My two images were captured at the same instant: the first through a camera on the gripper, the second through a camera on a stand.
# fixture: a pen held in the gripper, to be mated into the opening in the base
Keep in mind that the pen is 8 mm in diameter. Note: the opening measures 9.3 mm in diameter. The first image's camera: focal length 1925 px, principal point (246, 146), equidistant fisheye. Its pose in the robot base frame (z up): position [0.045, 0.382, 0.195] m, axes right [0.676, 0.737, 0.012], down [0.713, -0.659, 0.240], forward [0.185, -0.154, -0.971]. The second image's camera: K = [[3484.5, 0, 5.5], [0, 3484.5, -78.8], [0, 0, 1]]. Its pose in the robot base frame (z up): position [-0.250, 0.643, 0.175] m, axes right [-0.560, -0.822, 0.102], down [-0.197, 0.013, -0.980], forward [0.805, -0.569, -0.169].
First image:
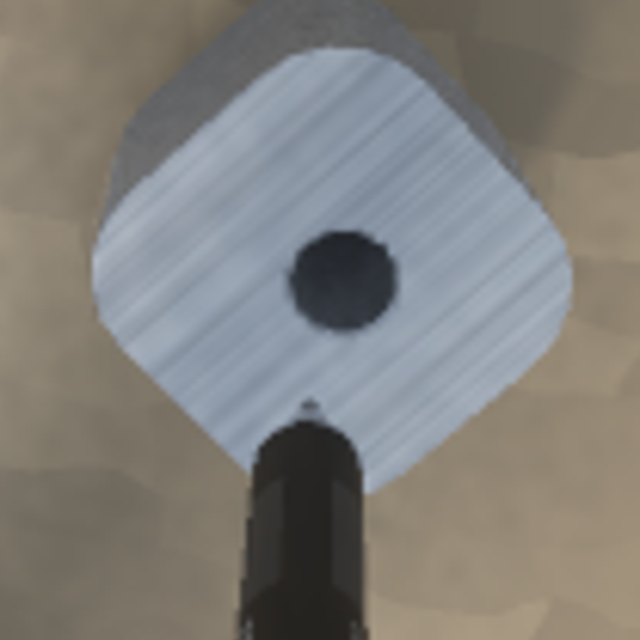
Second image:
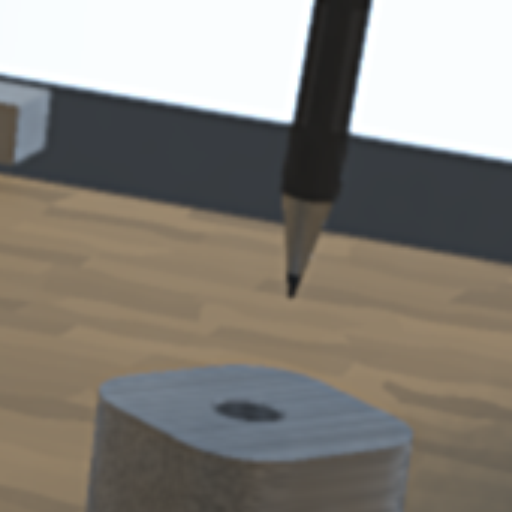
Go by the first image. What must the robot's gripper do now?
Tilt the pen's back end 2.9° right, pivoting on its leading end. Move the pen 4.4 mm right and 4.8 mm toward the camera. Then guide it straight in.

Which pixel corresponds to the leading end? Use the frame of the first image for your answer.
(309, 402)

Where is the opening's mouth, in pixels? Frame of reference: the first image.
(343, 283)

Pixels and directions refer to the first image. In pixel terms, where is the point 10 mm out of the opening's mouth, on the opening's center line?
(351, 321)

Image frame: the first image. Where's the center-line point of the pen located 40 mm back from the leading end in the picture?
(302, 630)

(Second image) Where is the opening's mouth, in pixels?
(248, 409)

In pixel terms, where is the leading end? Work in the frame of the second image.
(290, 297)

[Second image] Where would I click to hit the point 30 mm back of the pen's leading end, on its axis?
(328, 81)

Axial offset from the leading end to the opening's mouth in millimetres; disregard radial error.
14.4 mm

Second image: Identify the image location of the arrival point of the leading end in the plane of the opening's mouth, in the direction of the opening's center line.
(278, 401)

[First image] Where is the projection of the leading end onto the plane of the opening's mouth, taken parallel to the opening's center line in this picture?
(302, 342)

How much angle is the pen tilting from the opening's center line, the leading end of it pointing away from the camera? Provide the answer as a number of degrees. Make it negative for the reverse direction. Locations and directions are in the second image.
1.0
